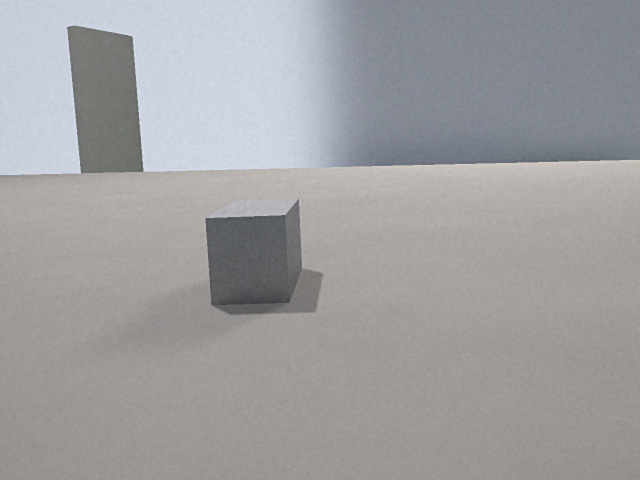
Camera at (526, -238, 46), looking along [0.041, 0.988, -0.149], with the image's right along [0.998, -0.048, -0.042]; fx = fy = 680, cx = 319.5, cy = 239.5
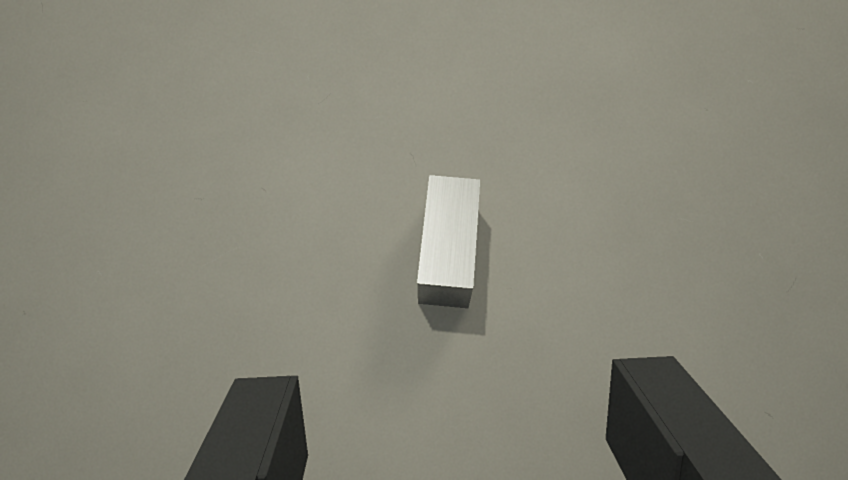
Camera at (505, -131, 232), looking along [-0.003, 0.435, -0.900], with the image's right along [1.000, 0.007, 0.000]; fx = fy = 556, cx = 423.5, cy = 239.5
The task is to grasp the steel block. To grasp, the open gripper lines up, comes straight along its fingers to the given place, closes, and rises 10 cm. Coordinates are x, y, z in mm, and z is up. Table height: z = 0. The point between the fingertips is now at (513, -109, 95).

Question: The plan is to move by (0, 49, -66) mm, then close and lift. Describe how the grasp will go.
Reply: The fingers miss it, and close on air.
